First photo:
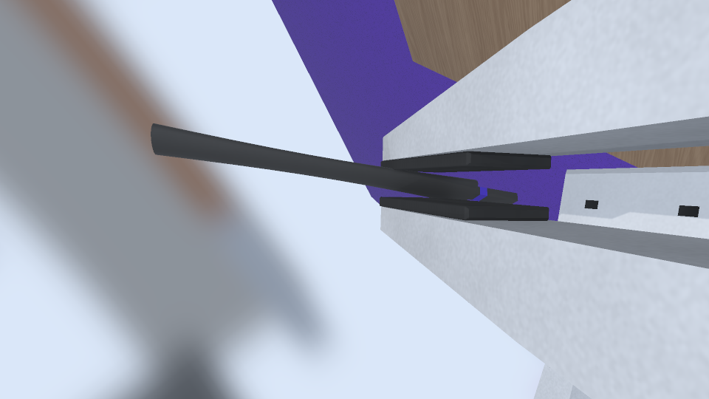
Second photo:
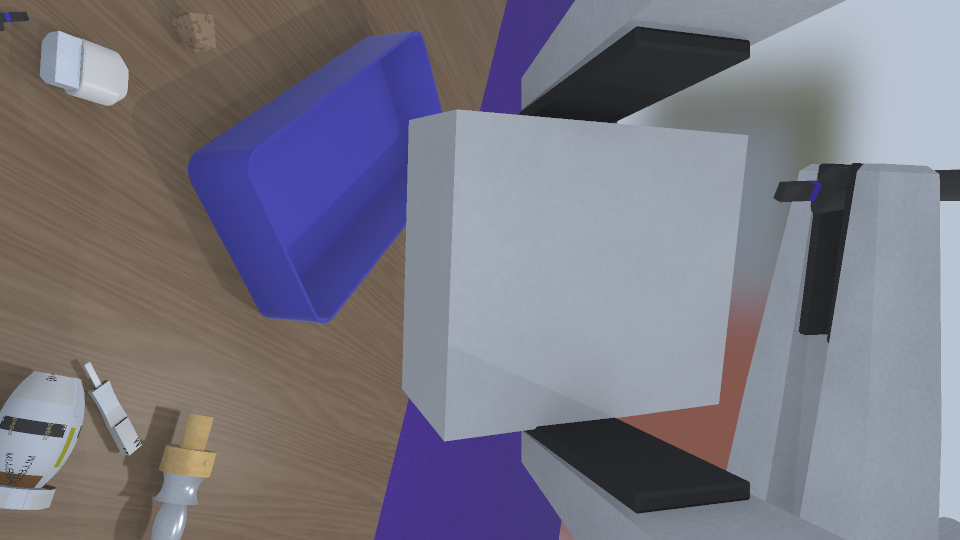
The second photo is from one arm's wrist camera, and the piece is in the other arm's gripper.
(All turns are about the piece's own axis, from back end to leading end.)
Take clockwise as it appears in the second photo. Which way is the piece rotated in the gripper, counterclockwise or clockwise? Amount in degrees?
clockwise, 22°

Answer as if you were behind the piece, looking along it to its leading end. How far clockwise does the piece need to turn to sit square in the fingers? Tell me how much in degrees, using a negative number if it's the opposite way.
22

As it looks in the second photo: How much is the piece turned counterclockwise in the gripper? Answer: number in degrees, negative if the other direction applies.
-22

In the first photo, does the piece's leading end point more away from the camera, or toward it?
away
